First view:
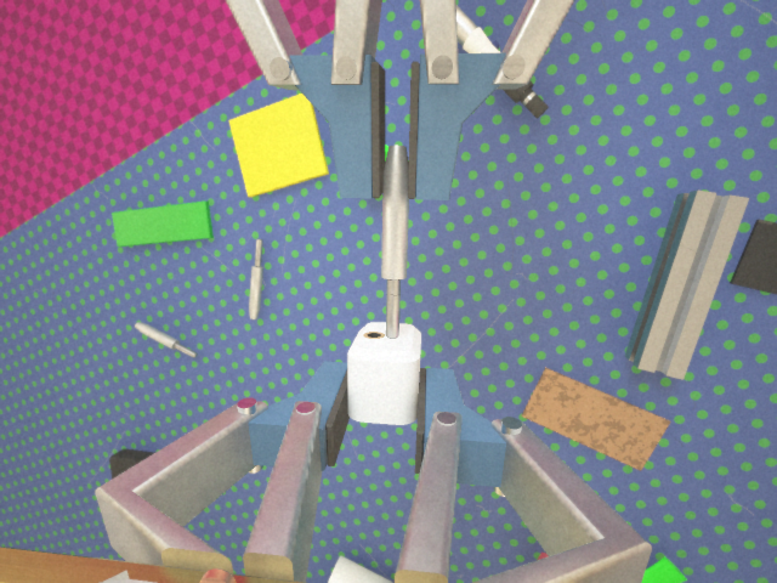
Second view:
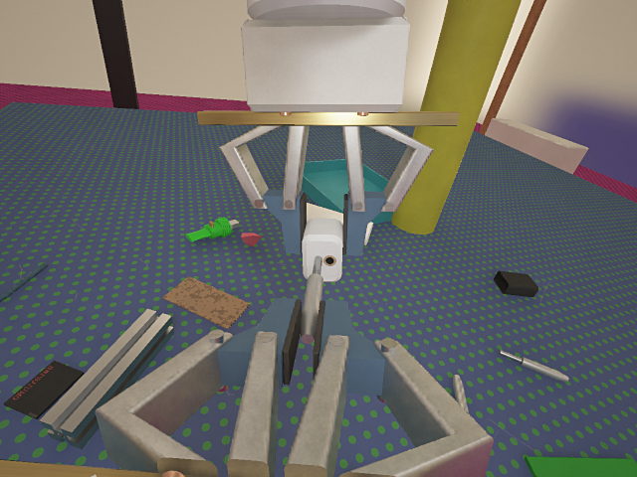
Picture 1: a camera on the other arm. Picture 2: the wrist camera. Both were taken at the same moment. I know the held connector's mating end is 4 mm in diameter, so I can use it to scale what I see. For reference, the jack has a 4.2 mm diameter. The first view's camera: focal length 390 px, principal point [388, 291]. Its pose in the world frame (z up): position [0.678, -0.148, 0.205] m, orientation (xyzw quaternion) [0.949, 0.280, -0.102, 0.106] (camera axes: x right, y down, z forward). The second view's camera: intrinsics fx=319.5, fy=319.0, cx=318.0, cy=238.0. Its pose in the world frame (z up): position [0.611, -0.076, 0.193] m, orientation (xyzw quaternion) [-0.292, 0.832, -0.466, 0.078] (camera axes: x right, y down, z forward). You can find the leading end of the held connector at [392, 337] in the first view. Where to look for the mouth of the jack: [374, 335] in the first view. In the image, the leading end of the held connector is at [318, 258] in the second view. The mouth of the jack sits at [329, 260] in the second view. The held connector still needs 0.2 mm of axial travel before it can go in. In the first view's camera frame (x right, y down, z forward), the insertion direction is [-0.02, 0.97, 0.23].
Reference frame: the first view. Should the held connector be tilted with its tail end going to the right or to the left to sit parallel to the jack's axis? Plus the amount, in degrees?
0°
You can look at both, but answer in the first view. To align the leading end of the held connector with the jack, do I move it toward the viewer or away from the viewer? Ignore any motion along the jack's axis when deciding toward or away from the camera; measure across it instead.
Away
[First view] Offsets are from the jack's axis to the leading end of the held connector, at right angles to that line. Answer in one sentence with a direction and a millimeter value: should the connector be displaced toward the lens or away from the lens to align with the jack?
It should be displaced 2 mm away from the lens.
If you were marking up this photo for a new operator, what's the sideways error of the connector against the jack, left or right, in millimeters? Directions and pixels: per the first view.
Right, 5 mm
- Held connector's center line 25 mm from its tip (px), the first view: [394, 252]
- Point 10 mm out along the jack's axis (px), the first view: [374, 302]
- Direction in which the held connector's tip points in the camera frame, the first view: [-0.02, 0.97, 0.23]
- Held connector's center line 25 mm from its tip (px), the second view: [314, 289]
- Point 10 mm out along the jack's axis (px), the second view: [328, 272]
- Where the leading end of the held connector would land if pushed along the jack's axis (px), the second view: [318, 258]
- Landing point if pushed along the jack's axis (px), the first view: [392, 337]
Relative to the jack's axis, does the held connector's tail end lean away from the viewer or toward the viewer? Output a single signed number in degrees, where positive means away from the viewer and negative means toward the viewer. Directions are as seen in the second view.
0
